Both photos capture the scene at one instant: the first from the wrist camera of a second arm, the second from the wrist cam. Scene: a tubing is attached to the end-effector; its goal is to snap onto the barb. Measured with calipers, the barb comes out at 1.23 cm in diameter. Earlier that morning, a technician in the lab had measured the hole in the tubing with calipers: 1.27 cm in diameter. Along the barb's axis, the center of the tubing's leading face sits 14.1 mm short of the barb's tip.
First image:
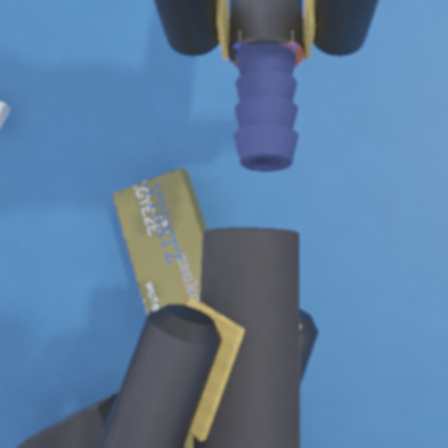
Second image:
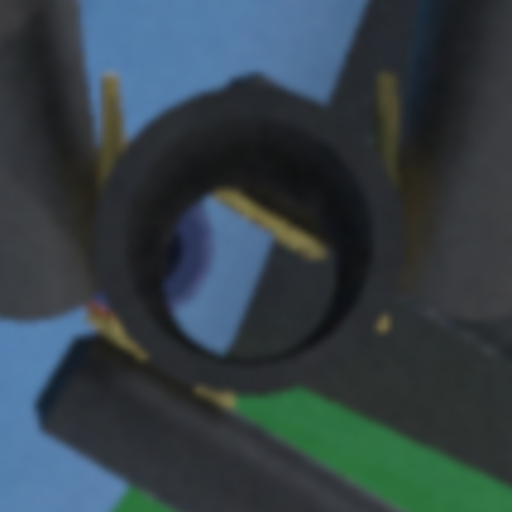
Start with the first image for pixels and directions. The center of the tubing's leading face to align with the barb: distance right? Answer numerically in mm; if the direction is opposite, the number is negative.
2.6
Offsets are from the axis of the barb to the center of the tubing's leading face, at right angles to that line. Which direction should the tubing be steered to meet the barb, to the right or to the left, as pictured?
It should be steered to the right.
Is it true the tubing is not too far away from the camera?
Yes
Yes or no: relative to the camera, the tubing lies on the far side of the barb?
No
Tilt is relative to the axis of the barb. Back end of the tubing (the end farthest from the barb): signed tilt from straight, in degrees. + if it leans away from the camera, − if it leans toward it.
9°
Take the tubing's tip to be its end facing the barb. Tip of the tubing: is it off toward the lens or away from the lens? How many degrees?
Toward the lens, 9°
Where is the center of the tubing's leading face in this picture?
[251, 231]
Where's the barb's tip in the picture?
[266, 163]
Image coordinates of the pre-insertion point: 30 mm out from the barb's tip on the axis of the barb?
[266, 340]
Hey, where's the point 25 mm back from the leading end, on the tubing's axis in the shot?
[247, 402]
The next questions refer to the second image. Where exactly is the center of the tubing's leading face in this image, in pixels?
[249, 272]
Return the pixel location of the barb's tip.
[145, 249]
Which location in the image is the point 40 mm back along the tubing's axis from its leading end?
[249, 245]
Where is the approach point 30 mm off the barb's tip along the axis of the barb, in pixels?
[178, 268]
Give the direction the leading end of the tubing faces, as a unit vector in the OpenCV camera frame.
[0.01, 0.01, 1.00]
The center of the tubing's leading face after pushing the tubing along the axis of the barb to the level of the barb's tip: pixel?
[227, 263]
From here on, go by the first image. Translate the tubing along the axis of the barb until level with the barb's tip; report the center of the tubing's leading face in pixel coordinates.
[252, 150]
